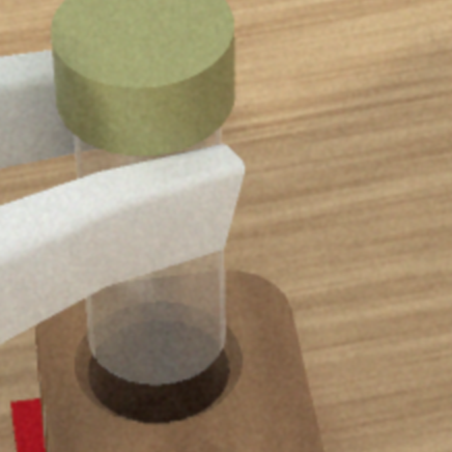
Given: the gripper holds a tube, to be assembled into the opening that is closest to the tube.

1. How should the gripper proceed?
It's lined up and straight, so guide it straight in.
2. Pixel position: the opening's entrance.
(158, 361)
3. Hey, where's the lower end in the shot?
(157, 338)
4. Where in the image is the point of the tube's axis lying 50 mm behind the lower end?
(145, 88)
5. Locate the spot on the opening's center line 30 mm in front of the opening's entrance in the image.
(151, 219)
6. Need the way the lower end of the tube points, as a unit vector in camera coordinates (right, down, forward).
[0.07, 0.67, 0.74]
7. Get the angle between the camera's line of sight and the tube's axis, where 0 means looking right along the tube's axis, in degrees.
44°
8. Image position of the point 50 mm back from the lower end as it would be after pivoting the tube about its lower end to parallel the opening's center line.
(145, 88)
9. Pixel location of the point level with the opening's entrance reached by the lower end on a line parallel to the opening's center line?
(158, 362)
